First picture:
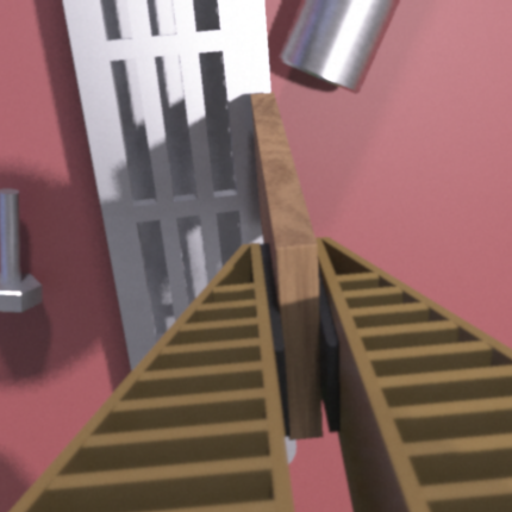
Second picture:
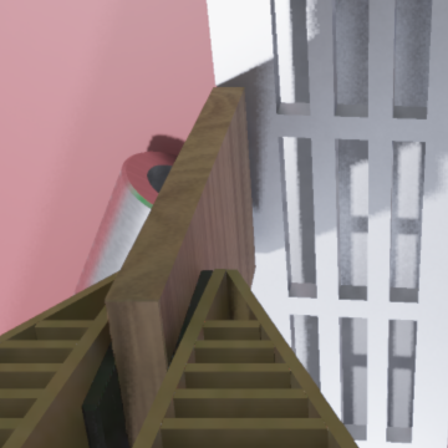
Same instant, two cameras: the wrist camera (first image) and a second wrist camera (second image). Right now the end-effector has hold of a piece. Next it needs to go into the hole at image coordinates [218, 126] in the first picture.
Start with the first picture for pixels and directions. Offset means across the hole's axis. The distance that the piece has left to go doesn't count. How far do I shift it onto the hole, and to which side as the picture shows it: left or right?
13.0 mm to the left
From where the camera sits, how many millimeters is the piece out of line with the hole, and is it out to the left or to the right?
13.0 mm, to the right
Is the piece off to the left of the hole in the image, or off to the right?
It's off to the right.
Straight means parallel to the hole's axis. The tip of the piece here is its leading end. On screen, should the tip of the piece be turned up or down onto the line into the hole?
down
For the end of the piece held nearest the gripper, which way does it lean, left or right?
left
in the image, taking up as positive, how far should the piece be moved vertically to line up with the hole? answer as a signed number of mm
+9.6 mm
